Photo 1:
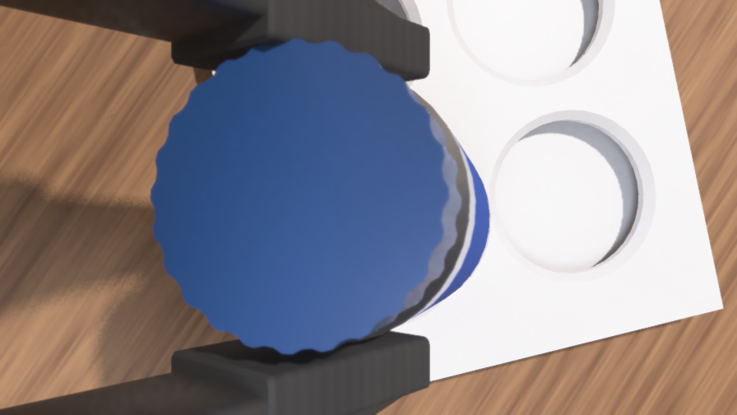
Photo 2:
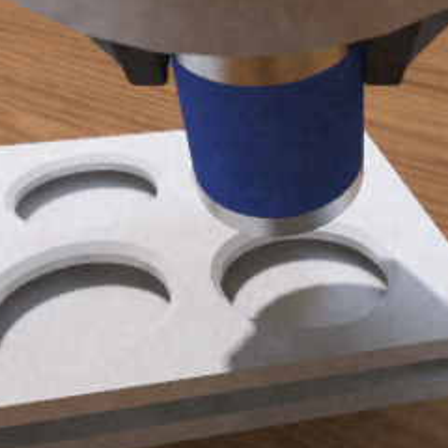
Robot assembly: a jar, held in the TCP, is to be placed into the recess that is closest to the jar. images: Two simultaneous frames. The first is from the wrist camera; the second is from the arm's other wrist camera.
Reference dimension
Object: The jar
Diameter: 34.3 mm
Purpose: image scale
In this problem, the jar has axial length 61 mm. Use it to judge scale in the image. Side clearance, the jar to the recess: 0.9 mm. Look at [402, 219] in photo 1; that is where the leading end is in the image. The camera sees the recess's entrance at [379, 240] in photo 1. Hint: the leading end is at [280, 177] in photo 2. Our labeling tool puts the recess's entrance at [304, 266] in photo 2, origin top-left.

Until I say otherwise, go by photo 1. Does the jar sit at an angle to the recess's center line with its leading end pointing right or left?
right
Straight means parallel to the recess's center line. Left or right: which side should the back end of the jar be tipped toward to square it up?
Right
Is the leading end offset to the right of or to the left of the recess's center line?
right
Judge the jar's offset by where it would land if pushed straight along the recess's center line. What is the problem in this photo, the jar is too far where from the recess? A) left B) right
B
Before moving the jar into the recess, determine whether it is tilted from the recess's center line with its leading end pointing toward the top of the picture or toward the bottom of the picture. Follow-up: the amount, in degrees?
4° down
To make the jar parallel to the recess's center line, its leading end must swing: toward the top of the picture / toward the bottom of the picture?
up
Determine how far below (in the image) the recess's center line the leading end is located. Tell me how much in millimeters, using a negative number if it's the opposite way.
-5
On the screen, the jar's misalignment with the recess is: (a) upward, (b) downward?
(a) upward
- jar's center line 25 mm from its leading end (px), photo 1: [372, 212]
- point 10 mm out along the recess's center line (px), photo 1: [384, 242]
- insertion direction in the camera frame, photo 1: [-0.09, 0.00, 1.00]
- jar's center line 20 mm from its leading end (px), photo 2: [273, 104]
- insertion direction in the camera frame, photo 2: [0.00, 0.94, 0.34]
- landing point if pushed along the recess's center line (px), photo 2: [281, 260]
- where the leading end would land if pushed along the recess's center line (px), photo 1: [389, 218]
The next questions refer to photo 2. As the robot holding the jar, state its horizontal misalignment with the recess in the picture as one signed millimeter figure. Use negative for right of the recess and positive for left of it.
+5 mm
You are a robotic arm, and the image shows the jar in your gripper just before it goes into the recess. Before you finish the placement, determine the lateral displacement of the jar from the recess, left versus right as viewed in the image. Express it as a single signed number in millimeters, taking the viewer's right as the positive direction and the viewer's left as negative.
-5 mm
